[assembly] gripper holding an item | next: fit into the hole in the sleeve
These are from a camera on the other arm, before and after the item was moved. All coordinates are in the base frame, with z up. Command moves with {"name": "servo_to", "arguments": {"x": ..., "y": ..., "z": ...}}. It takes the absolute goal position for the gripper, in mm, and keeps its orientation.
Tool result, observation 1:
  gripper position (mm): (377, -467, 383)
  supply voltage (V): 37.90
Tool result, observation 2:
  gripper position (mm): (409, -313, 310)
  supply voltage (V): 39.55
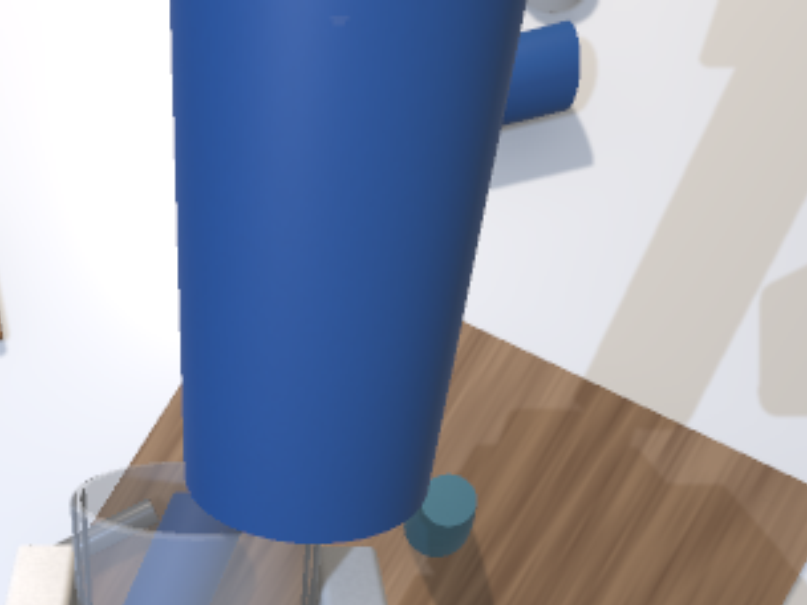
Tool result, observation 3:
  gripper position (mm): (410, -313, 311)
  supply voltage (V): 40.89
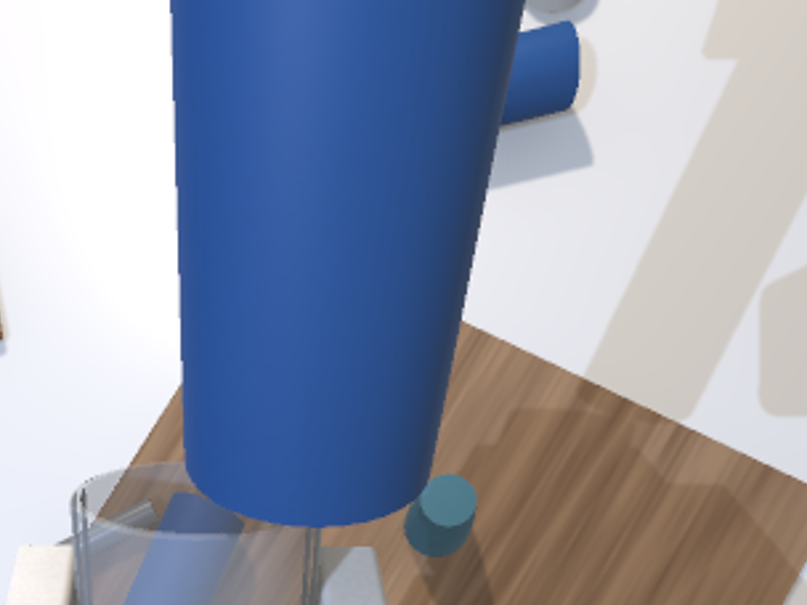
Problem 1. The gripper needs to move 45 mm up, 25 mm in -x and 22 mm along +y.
{"name": "servo_to", "arguments": {"x": 385, "y": -291, "z": 356}}
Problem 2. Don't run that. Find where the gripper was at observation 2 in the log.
(409, -313, 310)
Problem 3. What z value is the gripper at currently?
311 mm
